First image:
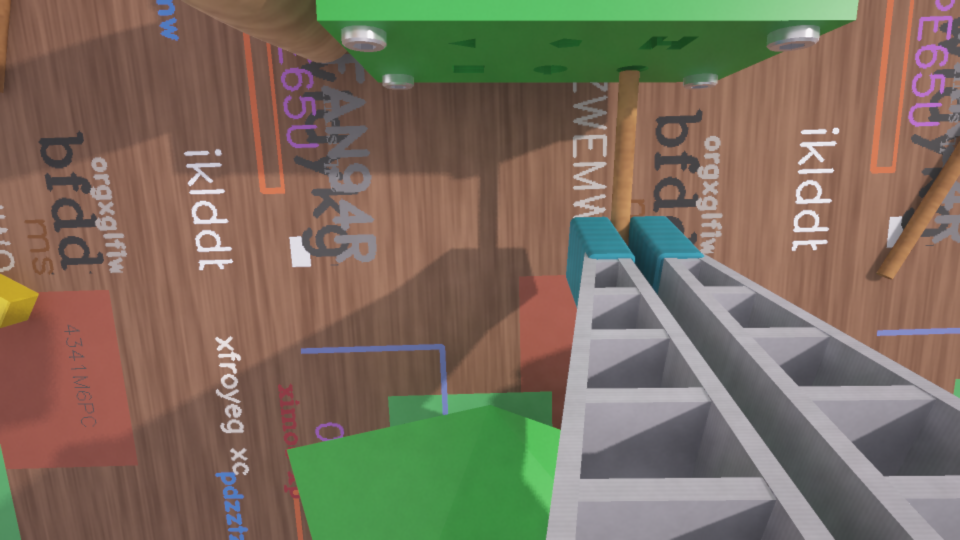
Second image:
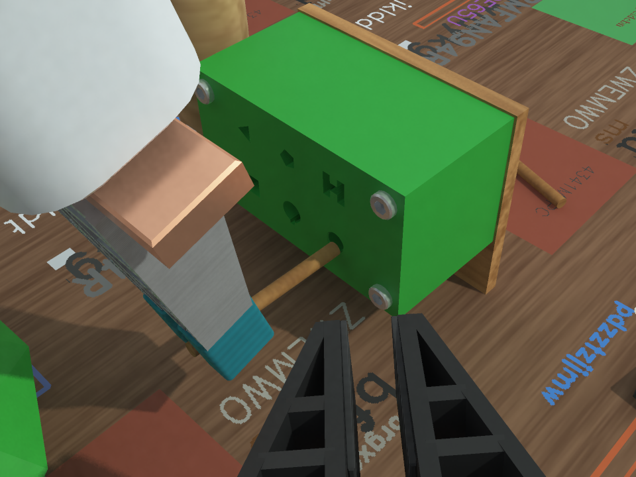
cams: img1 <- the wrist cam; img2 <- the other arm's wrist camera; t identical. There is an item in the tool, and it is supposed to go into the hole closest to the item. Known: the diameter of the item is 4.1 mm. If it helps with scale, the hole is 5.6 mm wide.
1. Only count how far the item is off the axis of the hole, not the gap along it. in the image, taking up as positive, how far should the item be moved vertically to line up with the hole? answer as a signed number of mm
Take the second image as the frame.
+1.3 mm
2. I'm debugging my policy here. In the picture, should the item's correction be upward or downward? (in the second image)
Upward
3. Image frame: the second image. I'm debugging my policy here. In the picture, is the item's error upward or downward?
Downward
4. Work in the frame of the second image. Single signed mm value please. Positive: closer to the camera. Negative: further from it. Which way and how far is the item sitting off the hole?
-1.7
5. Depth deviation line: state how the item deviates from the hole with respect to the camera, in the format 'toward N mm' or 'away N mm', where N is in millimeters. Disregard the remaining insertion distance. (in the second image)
away 1.7 mm
